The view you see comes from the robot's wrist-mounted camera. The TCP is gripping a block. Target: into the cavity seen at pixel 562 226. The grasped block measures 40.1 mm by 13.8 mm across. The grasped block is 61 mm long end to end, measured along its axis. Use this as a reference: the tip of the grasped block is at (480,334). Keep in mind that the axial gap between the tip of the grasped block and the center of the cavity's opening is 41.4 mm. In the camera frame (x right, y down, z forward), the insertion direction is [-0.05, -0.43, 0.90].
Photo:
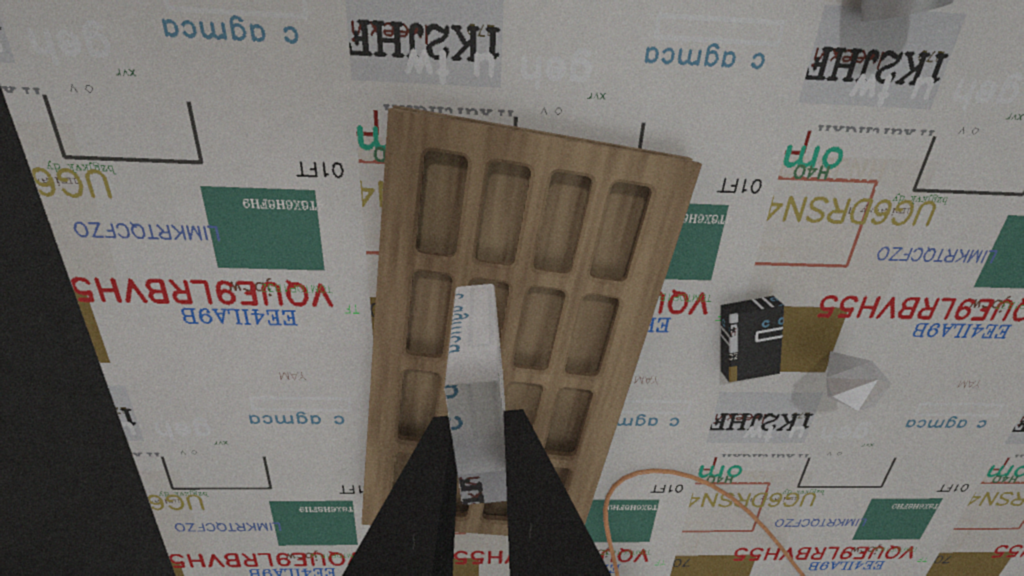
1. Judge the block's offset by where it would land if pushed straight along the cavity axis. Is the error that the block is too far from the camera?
Yes
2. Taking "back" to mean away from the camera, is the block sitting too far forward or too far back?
too far back
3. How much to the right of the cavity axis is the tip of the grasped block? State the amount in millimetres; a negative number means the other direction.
-39.1
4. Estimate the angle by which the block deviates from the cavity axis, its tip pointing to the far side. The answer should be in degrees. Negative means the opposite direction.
1
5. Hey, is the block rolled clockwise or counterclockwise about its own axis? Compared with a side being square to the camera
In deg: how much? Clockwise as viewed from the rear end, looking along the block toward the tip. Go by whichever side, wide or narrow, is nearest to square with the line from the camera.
Counterclockwise, 6 degrees
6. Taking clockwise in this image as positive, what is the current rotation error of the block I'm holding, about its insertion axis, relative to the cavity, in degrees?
-14°
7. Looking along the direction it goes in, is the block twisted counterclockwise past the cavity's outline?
Yes.
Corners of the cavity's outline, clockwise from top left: (552,171), (594,178), (571,276), (532,270)
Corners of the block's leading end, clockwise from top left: (455,286), (493,283), (503,378), (467,381)
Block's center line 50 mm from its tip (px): (479,419)
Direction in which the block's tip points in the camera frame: [-0.06, -0.41, 0.91]
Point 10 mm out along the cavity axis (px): (565,233)
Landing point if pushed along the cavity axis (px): (481,287)
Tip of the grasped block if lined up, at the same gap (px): (578,262)
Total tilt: 2 degrees
